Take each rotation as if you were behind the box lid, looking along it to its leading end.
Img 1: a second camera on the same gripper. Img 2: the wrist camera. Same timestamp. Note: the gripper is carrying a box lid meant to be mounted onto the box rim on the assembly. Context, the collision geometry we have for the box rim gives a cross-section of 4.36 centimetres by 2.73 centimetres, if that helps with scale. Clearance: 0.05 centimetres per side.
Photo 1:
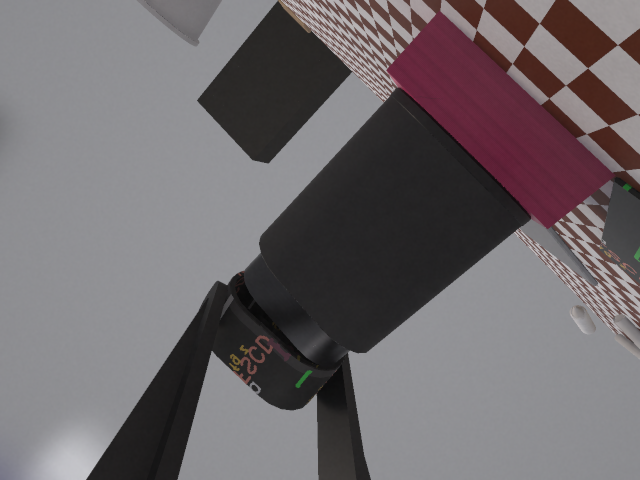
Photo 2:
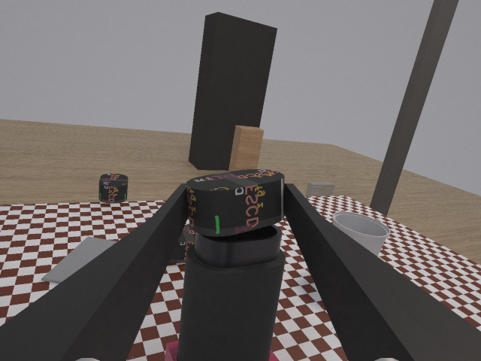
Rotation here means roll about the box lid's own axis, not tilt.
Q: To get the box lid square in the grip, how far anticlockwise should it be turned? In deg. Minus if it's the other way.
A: -29
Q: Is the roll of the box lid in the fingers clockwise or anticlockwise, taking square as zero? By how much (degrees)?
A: 29° anticlockwise
